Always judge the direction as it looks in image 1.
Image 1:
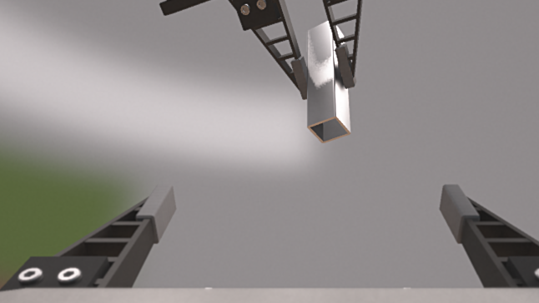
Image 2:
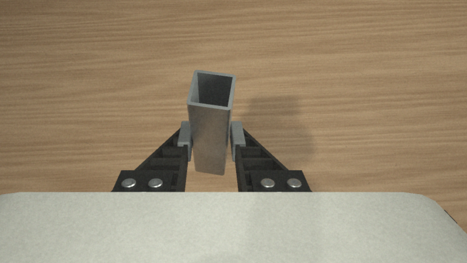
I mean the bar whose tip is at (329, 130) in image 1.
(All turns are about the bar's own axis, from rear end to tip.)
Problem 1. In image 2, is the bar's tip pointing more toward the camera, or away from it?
Away

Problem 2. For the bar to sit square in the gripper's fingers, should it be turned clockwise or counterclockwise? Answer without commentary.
Clockwise

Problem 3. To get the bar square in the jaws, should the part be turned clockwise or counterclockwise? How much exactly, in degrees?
10° clockwise
